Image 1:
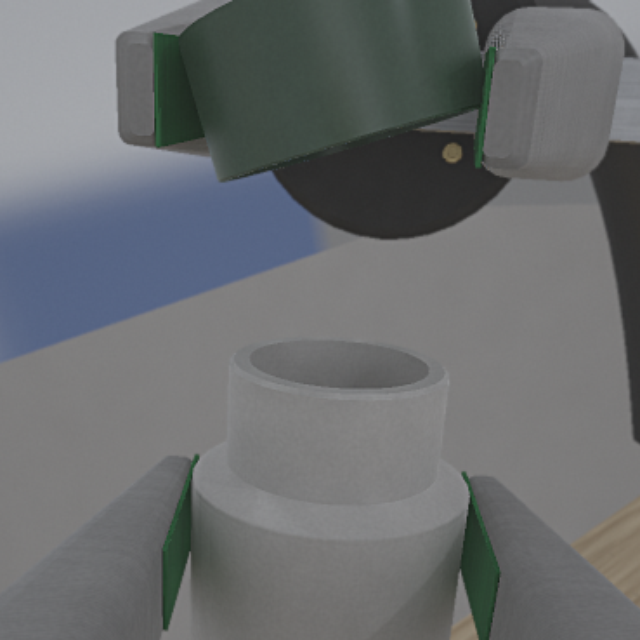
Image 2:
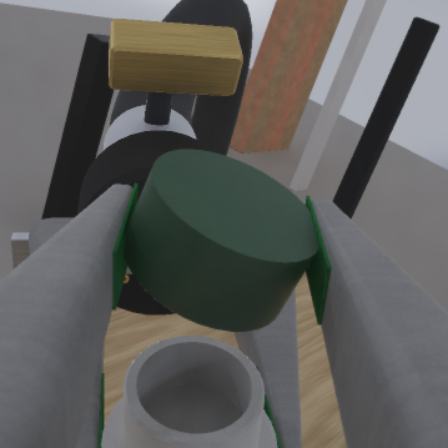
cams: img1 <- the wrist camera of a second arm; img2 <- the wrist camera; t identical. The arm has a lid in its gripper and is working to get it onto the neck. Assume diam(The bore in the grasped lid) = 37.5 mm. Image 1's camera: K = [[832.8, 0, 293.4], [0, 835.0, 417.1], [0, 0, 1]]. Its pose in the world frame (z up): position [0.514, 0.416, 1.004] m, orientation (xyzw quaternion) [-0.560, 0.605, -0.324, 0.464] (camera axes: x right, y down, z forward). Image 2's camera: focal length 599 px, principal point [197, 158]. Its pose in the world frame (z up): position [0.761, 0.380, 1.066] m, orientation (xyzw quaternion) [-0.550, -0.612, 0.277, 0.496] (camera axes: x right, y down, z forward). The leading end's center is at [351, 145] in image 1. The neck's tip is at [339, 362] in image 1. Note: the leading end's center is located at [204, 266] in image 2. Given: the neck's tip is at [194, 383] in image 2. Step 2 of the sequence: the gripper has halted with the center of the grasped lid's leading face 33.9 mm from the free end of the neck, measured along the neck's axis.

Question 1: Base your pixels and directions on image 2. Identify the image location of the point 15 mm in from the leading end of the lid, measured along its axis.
[229, 216]

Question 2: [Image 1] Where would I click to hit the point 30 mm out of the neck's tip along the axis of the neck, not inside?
[353, 172]

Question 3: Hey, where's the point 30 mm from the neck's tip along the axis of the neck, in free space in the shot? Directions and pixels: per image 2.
[201, 290]

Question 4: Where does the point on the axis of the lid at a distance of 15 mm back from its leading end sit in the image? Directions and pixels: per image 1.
[325, 38]

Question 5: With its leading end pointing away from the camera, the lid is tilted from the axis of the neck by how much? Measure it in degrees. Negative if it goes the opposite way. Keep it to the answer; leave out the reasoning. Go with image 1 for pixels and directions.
-2

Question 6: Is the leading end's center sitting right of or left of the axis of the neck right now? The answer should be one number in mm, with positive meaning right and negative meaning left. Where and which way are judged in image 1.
-0.6

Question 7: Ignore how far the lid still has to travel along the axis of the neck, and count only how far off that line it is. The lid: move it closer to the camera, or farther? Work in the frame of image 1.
Farther

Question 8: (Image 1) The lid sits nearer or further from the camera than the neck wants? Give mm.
Nearer, 3.9 mm.

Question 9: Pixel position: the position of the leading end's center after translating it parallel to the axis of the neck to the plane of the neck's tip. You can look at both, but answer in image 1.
[334, 368]

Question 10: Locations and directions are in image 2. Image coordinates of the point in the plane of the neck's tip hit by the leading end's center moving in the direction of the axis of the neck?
[195, 372]

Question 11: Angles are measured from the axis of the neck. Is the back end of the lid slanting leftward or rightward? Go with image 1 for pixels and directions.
It slants leftward.

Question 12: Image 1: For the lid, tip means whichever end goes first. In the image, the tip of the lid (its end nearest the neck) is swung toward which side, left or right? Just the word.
right
